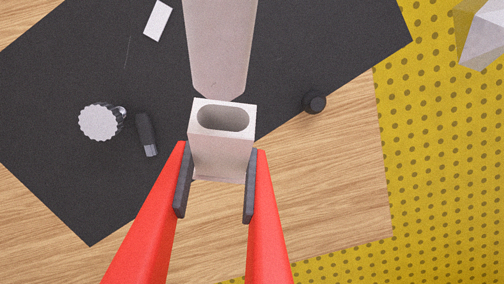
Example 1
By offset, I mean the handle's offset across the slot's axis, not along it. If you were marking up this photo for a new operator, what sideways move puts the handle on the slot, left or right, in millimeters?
Right, 1 mm
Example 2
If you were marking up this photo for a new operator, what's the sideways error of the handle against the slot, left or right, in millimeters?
Left, 1 mm
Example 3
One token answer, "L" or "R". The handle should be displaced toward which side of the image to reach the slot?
R
